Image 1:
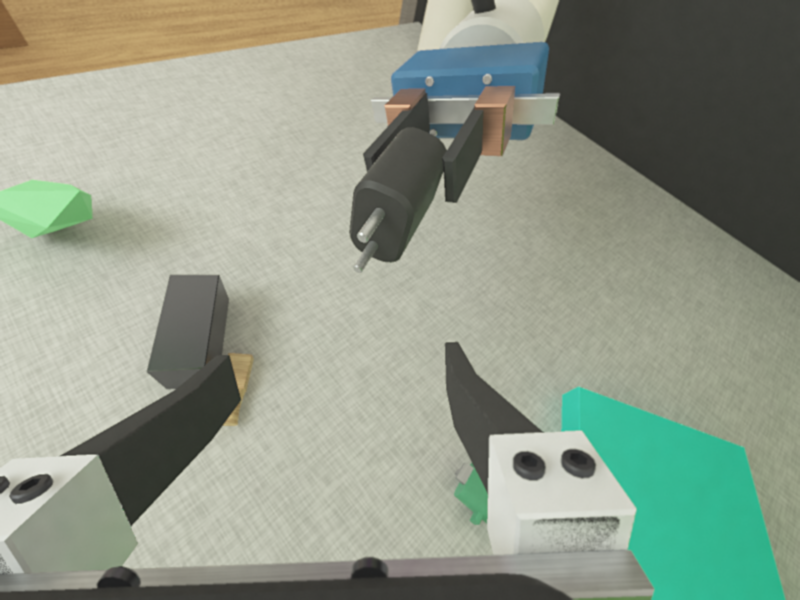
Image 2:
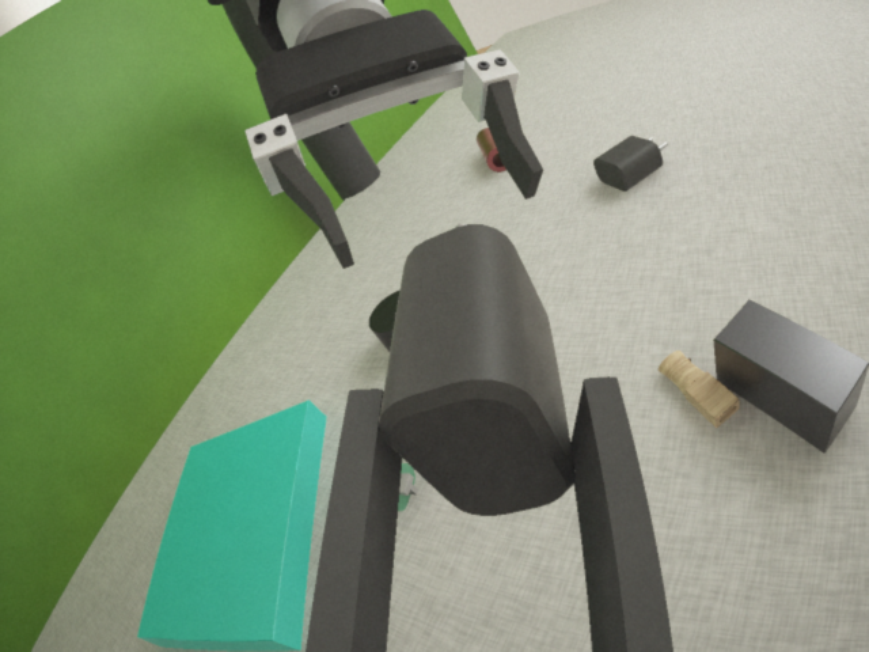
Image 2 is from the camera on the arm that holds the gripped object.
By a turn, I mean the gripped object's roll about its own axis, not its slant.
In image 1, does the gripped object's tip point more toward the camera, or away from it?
Toward
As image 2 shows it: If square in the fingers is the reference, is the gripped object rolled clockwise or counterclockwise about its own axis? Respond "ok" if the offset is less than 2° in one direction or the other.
Counterclockwise
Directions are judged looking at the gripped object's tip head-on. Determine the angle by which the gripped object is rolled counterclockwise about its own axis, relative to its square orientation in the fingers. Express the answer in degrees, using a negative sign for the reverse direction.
-22
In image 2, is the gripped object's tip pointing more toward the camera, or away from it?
Away
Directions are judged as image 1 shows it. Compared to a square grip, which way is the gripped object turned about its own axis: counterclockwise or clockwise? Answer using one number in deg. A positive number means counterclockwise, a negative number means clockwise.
-22
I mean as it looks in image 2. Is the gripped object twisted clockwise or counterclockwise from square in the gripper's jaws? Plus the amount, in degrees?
22° counterclockwise
